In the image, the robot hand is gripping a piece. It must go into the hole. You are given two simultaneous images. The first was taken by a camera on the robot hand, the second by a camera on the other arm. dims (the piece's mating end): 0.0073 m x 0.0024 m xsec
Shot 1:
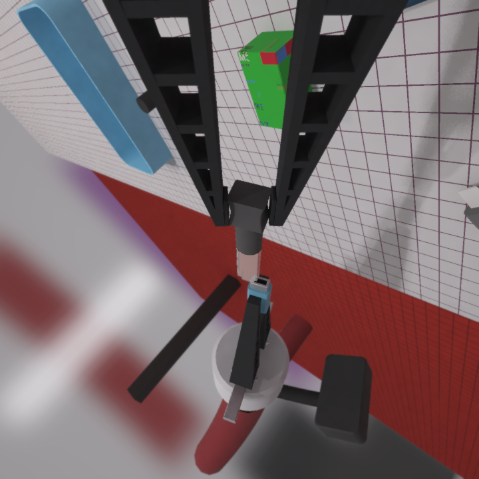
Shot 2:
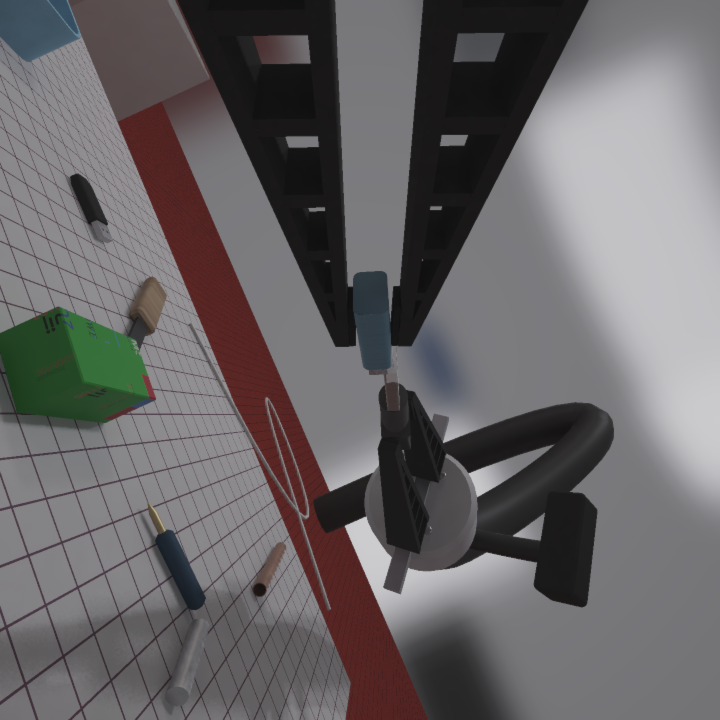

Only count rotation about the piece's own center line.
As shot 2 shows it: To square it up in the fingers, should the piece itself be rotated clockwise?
yes
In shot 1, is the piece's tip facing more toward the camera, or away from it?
away
